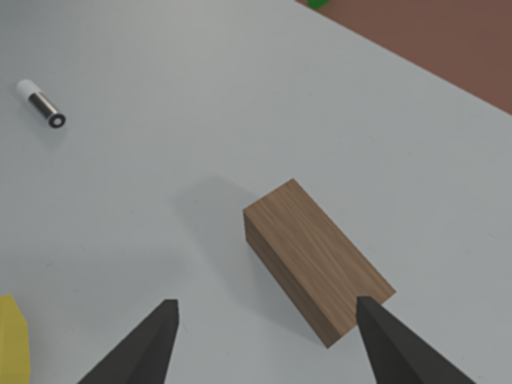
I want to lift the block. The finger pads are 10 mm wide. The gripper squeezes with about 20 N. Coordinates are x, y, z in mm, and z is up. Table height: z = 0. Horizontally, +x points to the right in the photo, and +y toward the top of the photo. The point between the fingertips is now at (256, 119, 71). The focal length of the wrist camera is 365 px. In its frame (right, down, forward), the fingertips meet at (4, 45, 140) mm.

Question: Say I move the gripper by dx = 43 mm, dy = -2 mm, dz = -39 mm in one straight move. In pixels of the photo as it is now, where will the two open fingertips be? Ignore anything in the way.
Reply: (285, 332) and (429, 330)

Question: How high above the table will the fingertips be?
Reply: 31 mm

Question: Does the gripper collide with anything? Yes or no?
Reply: No

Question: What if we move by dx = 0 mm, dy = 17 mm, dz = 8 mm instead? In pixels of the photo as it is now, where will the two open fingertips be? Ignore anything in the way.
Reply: (179, 260) and (354, 257)

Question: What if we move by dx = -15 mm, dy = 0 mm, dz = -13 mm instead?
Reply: (148, 316) and (312, 314)
